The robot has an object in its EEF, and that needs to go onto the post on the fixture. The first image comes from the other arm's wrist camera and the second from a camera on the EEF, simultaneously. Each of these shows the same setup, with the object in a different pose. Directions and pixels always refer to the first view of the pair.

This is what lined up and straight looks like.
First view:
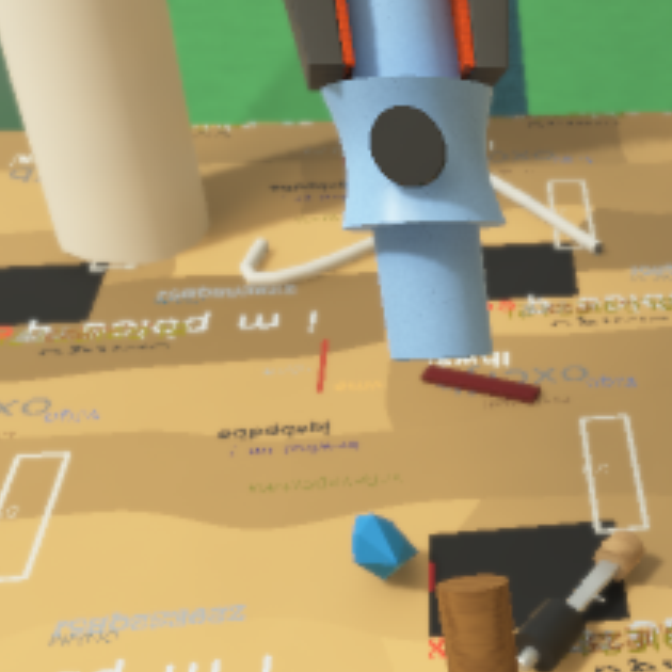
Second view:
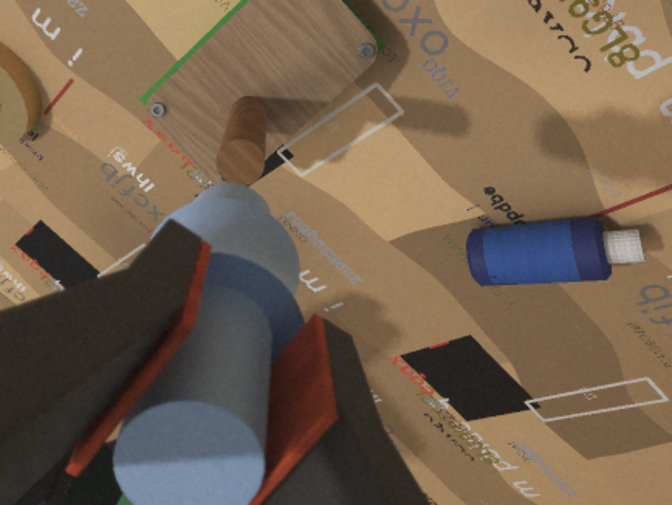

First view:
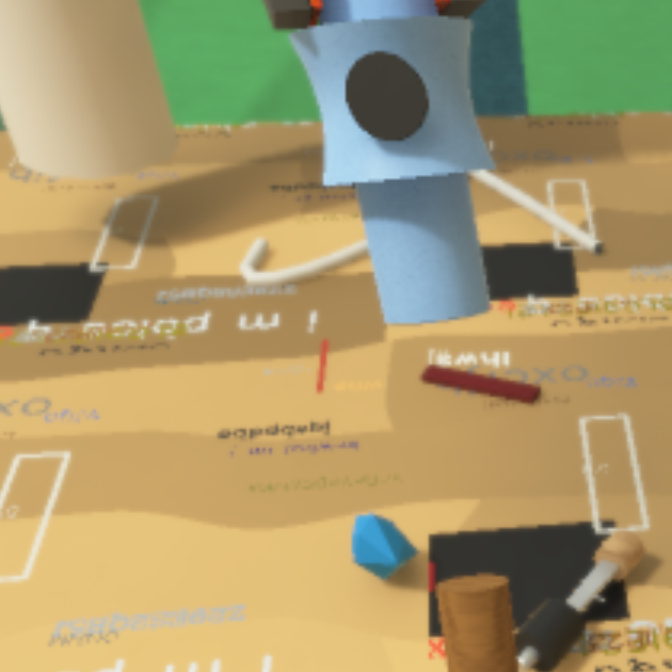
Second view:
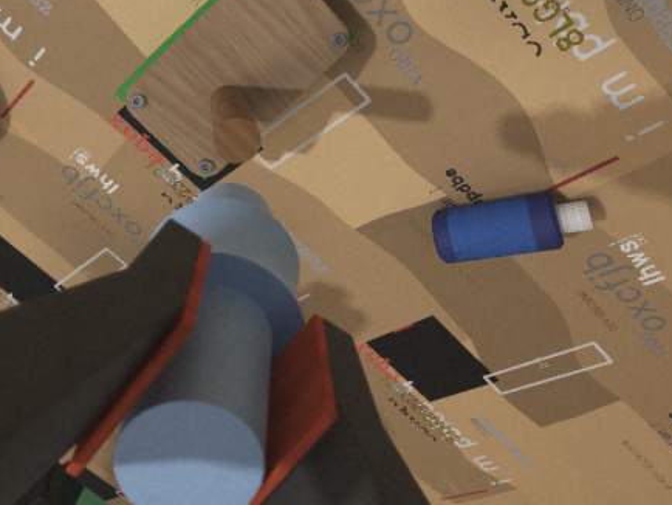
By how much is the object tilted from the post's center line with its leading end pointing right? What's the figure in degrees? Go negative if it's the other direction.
4
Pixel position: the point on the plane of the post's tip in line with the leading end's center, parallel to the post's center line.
(474, 591)
